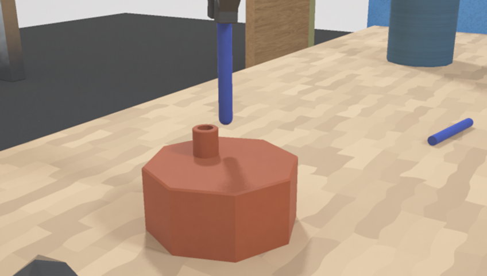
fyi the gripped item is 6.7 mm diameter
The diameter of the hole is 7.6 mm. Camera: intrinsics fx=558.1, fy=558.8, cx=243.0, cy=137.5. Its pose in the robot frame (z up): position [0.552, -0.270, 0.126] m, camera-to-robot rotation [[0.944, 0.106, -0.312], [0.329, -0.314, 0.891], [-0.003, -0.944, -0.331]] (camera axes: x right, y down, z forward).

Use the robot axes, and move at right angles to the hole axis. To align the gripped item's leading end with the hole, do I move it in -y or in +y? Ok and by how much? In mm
7 mm -y
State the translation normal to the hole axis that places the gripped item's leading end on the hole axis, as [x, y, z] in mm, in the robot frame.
[-7.6, -7.0, 0.0]
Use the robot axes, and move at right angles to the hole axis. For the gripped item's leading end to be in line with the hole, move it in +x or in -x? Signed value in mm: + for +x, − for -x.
-8
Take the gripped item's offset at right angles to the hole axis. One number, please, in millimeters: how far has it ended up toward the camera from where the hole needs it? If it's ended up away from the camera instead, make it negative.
-4 mm
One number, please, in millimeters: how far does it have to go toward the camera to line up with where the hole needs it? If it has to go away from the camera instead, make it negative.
+4 mm
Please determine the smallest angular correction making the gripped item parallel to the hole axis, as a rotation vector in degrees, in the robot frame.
[0, 0, 0]
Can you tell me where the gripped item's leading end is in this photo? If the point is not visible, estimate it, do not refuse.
(225, 124)
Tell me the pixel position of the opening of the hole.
(205, 127)
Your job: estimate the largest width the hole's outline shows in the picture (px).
16
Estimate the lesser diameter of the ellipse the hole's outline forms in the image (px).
5
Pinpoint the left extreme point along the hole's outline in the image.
(197, 127)
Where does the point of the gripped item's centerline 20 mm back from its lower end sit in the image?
(225, 83)
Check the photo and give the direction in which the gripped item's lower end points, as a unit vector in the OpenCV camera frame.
[0.00, 0.94, 0.33]
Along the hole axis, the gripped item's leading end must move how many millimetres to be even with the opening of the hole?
0 mm
